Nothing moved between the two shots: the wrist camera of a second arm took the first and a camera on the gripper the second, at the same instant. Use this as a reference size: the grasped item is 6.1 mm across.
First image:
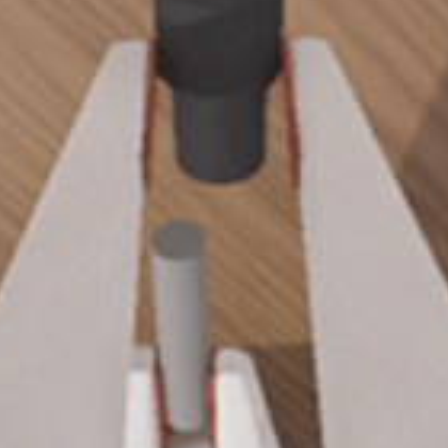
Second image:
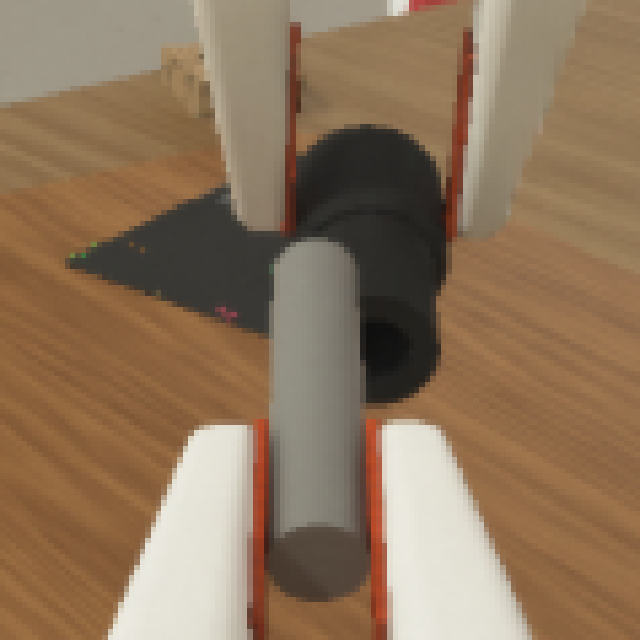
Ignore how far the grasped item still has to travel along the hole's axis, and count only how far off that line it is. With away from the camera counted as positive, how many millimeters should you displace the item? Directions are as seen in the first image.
9.5 mm
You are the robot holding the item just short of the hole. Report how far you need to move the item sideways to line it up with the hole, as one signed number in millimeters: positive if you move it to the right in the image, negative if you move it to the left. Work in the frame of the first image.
+5.1 mm
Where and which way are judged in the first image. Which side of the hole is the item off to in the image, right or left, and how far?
Left, 5.1 mm
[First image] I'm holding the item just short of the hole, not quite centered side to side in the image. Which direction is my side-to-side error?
Leftward.
